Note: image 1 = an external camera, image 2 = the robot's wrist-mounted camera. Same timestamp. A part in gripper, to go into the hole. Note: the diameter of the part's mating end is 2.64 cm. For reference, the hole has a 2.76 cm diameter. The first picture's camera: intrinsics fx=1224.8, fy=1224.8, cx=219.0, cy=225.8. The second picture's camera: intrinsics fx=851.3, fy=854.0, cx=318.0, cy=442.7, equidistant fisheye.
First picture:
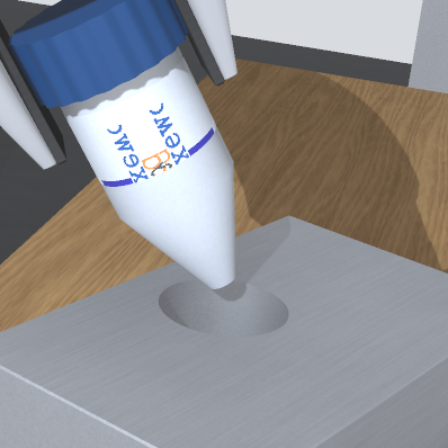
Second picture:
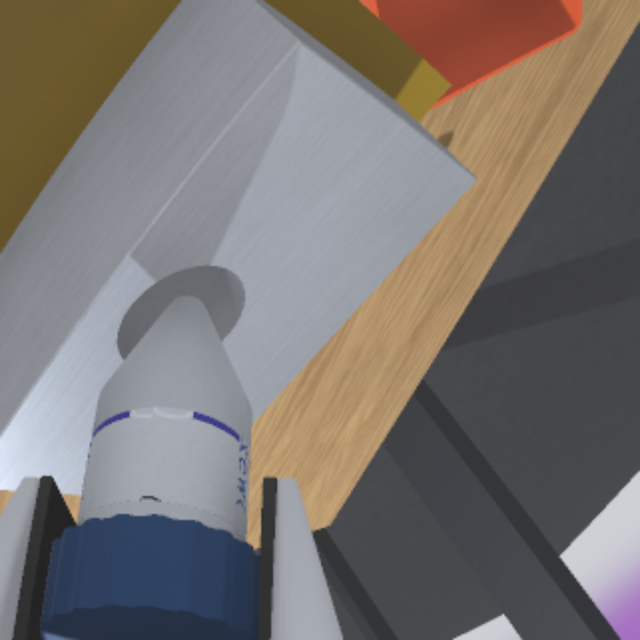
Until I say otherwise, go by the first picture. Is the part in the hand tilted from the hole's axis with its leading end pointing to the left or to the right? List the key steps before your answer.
Leading end at (222, 280)
50 mm back along its center line: (118, 75)
If it were straight, that would be at (249, 52)
The difference has a component of 127.0 px to the left
At about 5.03 px/mm, that's 127.0 / 5.03 = 25.2 mm
Its tail end leans asin(25.2 / 50) = 30° that way, so its leading end points to the right
Final answer: right
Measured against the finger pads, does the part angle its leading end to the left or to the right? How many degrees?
0°
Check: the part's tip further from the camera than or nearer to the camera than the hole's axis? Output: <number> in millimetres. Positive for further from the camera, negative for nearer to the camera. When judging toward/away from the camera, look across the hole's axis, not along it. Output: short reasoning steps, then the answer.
The first picture: leading end at (222, 280), hole at (223, 306)
The second picture: leading end at (187, 307), hole at (182, 320)
Let g be the gap along the axis, d the offset away from the first picture's camera, and s the offset to the right in the first picture
s ≈ -1.0 mm
In the first picture it looks 5.5 mm out along the axis: 0.9 g + 0.43 d = 5.5
In the second picture it looks -1.5 mm out along the axis: 0.79 g - 0.55 d + 0.28 s = -1.5
Solving: g = 3.0 mm, d = 6.5 mm
Final answer: 6.5
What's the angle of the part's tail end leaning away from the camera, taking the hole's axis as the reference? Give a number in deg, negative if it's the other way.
-5
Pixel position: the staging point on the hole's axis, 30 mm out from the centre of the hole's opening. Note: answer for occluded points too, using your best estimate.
(240, 172)
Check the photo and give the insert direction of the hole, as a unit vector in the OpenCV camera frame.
[-0.11, 0.92, 0.37]
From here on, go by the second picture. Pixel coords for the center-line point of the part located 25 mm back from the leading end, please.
(174, 418)
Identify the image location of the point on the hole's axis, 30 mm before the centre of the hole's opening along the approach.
(255, 435)
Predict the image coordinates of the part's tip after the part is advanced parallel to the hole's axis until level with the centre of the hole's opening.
(181, 297)
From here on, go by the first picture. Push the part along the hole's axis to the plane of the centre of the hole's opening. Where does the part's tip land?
(220, 292)
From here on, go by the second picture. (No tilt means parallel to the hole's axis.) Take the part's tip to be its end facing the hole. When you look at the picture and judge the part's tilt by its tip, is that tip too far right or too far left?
The tip is too far right.
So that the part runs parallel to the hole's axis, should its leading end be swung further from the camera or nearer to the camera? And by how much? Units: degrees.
11° nearer
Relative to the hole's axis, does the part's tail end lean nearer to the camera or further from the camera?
nearer
